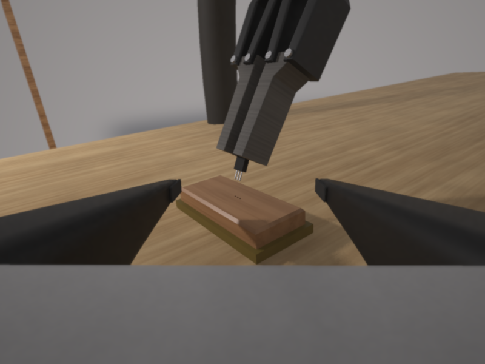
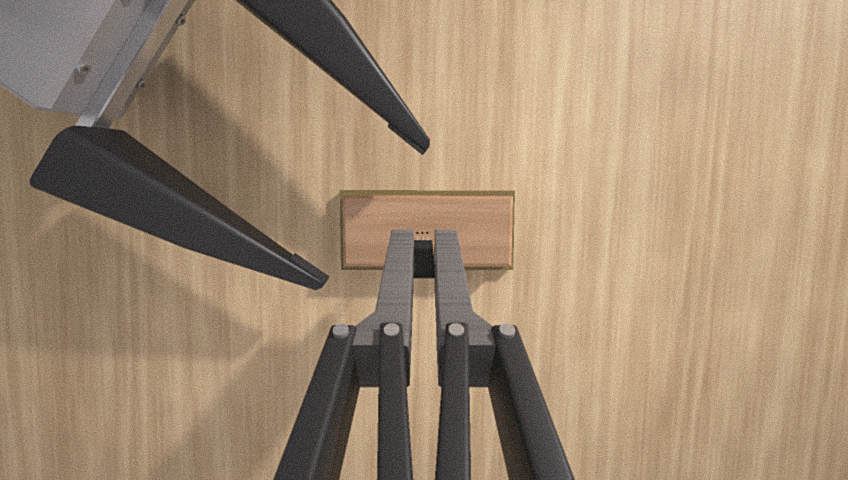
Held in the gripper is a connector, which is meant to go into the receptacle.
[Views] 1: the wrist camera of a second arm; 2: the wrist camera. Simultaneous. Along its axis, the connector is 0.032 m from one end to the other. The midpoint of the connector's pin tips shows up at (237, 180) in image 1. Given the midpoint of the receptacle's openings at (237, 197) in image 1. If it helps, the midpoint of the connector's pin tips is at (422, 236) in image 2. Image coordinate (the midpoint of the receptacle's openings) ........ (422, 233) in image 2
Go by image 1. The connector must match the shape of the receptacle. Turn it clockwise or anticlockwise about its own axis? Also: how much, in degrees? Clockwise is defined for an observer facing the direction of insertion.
0 degrees
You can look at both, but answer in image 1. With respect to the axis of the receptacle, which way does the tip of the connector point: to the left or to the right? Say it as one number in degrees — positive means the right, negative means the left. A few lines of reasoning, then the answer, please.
Tip at (237, 180)
10 mm back along its center line: (241, 164)
If it were straight, that would be at (235, 164)
The difference has a component of 5.5 px to the right
At about 1.61 px/mm, that's 5.5 / 1.61 = 3.4 mm
Its rear end leans asin(3.4 / 10) = 20° that way, so its tip points to the left
So: -20
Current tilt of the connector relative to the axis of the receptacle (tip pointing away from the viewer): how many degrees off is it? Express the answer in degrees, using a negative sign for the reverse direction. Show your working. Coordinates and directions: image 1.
If it were straight, the connector would be seen about 69° from end-on
It's seen about 85° from end-on
Its rear end leans 85 - 69 = 16° away from the viewer, so its tip points toward the viewer
So: -16
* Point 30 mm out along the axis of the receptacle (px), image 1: (233, 152)
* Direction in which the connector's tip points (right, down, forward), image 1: [-0.25, 0.96, 0.09]
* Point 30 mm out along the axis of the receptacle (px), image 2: (422, 237)
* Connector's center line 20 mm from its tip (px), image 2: (423, 258)
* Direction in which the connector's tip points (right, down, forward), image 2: [-0.03, -0.49, 0.87]
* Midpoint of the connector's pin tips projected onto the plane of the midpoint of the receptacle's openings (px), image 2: (422, 235)
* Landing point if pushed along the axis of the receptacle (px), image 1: (239, 196)
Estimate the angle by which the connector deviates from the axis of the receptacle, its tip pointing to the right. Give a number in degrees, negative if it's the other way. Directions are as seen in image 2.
-1
